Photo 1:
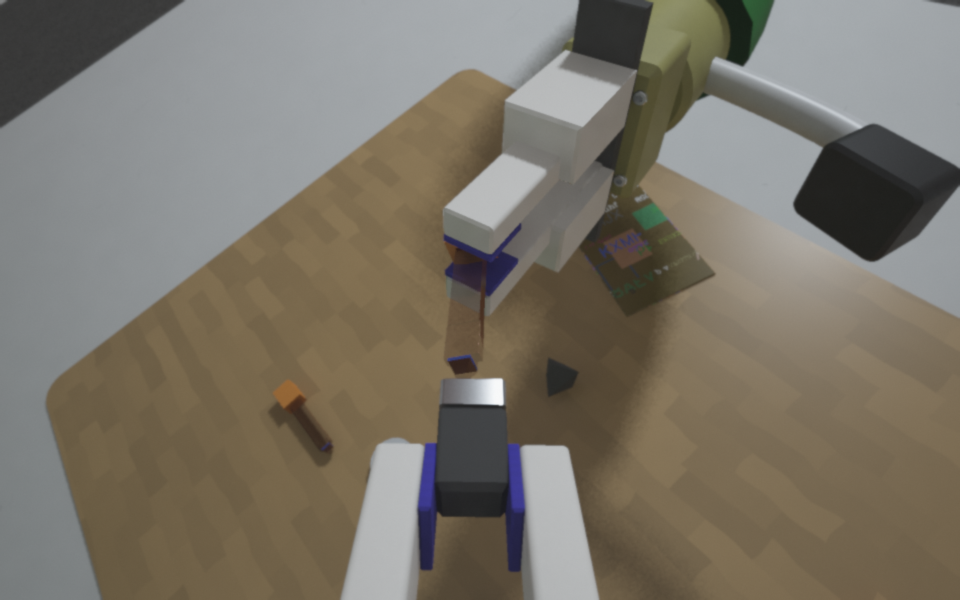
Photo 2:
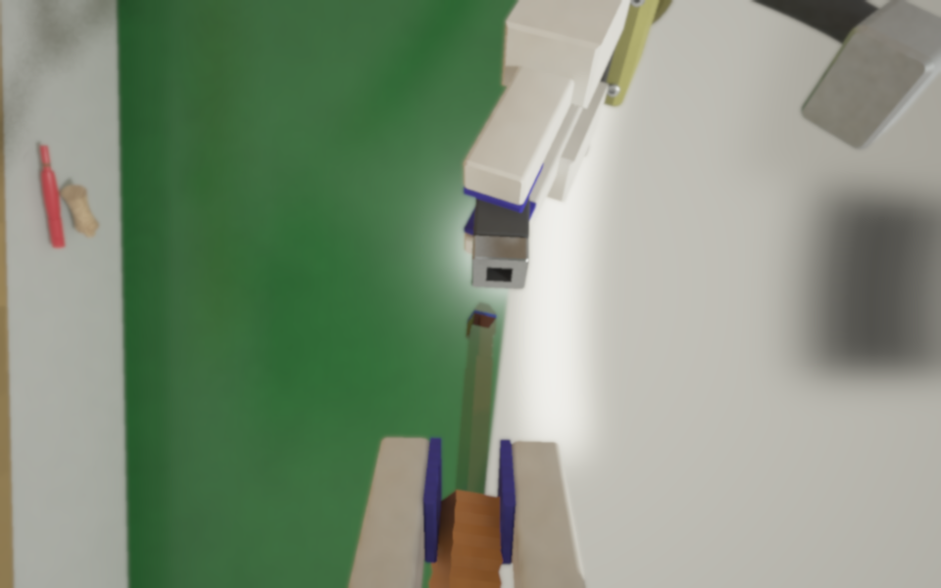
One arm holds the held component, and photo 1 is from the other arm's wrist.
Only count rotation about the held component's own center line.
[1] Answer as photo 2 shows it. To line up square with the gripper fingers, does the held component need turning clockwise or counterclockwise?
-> Counterclockwise
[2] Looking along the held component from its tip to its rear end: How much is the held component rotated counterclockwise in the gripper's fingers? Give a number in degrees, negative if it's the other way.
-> 18
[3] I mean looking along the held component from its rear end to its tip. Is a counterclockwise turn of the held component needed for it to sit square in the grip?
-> Yes
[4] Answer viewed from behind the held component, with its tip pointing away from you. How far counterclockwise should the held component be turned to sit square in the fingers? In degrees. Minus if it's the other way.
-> 18
